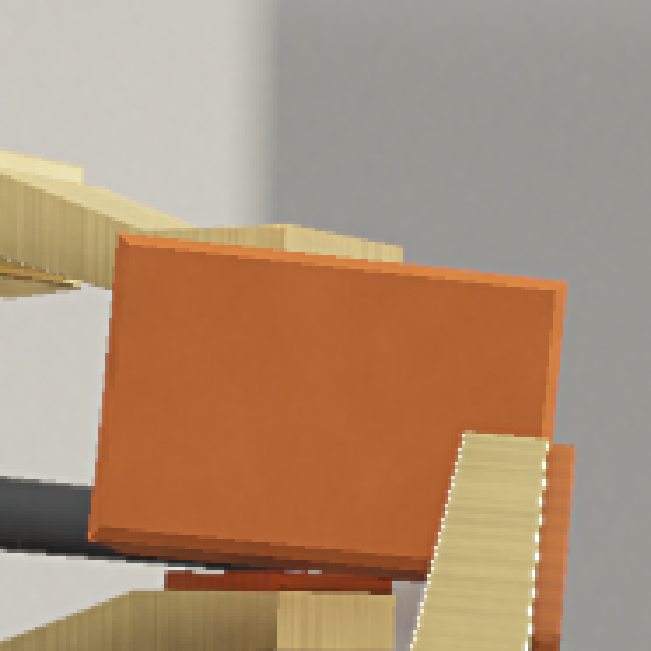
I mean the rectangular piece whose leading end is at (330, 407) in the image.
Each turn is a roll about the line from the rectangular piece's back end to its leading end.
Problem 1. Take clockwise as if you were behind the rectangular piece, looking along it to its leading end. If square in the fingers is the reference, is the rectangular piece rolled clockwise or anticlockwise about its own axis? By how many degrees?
4.2° anticlockwise
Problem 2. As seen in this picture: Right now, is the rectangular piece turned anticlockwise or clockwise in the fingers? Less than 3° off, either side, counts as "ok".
Clockwise
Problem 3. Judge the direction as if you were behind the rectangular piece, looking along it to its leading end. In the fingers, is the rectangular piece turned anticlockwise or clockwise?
Anticlockwise
